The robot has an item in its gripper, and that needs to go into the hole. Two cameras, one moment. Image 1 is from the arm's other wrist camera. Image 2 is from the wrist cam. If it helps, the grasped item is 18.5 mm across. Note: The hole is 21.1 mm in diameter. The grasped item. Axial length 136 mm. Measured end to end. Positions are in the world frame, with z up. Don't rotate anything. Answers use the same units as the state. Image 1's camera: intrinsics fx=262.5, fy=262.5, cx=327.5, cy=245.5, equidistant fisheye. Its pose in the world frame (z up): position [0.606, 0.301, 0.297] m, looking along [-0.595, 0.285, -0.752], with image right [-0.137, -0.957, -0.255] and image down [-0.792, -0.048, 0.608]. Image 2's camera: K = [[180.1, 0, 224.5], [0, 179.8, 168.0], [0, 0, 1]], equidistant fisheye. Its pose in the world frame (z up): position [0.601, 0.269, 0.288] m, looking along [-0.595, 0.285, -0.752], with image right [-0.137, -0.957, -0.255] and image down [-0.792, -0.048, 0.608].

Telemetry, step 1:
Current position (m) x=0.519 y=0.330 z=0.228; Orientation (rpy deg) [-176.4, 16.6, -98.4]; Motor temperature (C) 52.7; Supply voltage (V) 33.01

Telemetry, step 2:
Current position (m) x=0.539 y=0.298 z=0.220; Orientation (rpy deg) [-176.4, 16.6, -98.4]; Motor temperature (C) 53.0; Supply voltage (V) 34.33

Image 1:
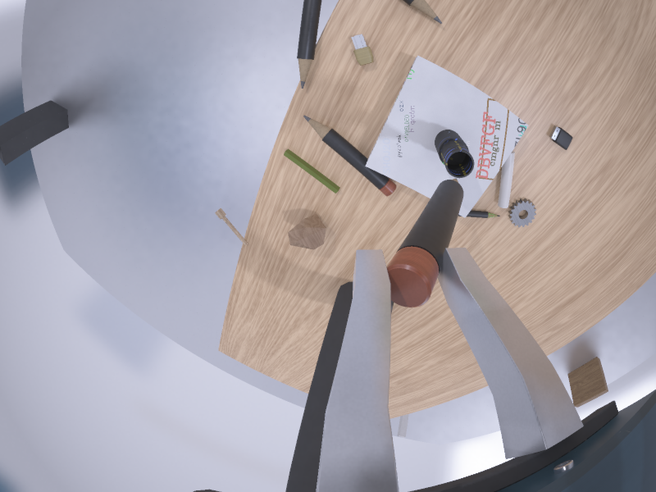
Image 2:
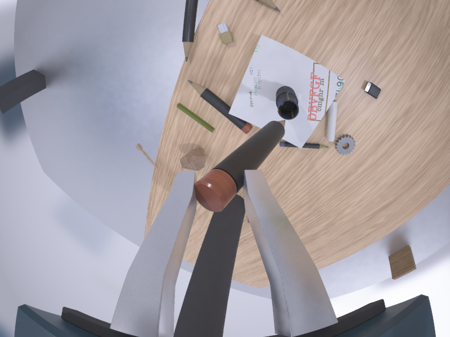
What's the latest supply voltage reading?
34.33 V

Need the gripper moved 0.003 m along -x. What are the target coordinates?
x=0.536 y=0.298 z=0.220

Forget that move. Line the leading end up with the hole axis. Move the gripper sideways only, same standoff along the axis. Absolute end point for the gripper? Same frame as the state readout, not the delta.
x=0.548 y=0.294 z=0.220
